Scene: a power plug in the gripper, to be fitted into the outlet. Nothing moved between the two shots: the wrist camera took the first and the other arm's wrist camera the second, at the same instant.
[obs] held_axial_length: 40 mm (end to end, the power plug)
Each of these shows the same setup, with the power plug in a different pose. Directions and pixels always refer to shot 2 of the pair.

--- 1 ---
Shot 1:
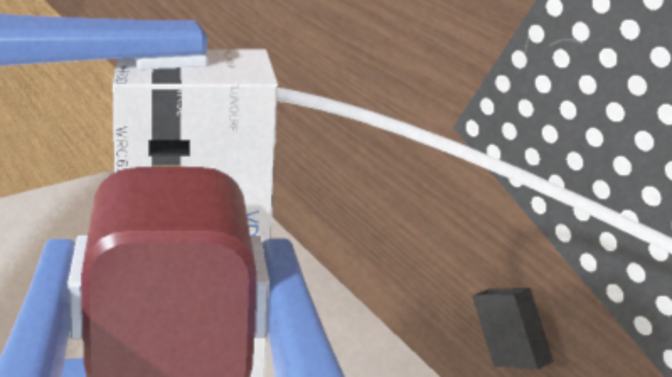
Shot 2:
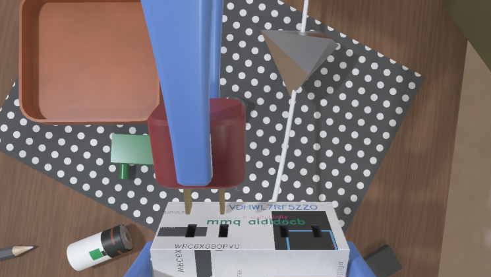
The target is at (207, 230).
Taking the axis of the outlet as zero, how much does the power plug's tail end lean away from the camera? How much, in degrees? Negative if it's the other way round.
0

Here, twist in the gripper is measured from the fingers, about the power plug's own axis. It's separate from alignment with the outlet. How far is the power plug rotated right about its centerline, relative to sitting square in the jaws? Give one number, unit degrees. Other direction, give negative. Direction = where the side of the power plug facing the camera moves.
0

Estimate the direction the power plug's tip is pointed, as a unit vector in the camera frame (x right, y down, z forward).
[0.00, 0.88, 0.47]

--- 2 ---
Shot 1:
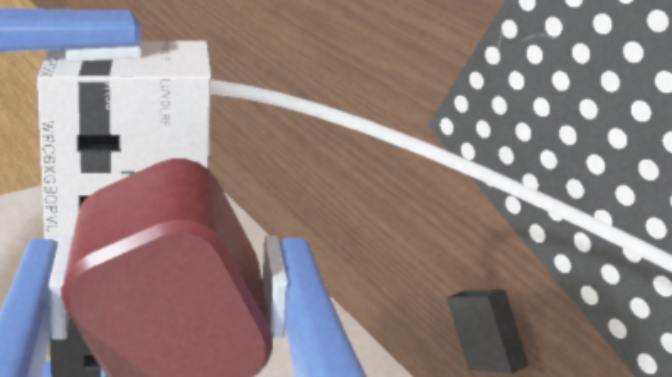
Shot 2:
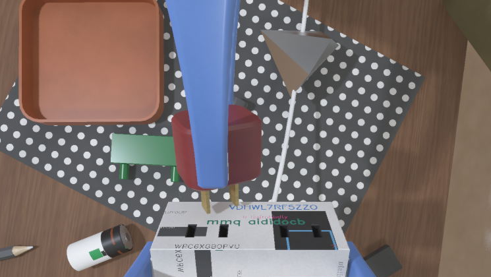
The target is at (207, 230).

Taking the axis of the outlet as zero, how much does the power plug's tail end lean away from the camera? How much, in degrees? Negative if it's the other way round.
0

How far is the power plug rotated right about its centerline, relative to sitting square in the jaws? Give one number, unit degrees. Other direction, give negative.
26

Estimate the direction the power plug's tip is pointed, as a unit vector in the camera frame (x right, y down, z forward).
[0.00, 0.88, 0.47]

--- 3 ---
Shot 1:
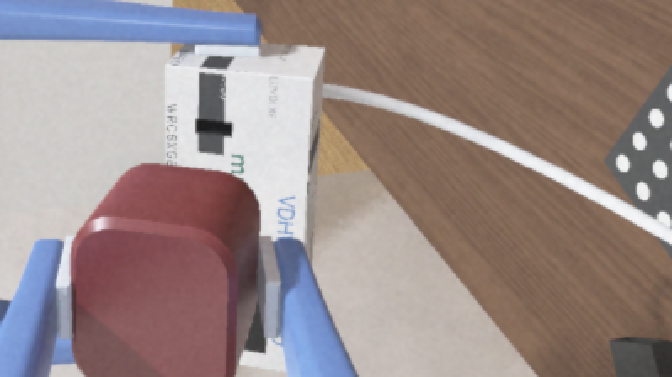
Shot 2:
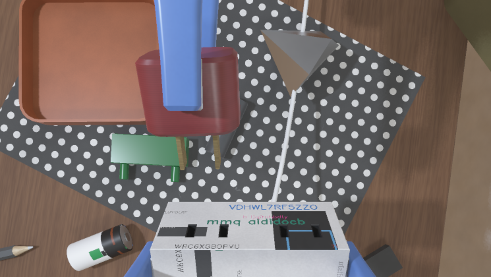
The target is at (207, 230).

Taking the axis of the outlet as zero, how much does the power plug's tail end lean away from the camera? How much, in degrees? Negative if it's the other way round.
1

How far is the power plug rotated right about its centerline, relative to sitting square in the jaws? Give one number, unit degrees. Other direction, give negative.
-1

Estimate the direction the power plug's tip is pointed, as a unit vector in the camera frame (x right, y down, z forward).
[0.03, 0.89, 0.46]

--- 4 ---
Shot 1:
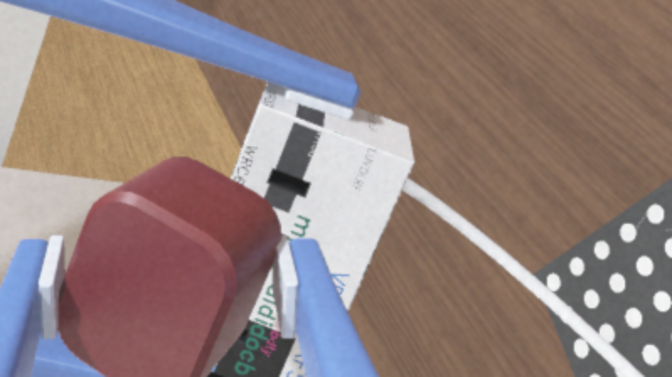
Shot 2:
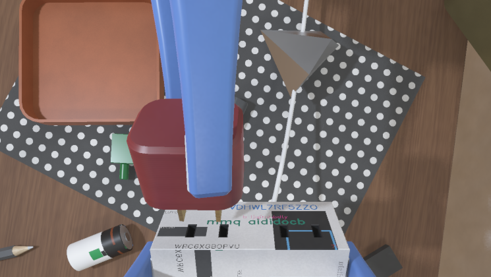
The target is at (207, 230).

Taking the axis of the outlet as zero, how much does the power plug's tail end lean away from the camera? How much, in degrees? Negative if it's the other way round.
-14

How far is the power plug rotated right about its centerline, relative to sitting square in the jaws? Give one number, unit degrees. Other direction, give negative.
-21

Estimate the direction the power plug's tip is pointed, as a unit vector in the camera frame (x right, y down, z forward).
[0.00, 0.73, 0.68]
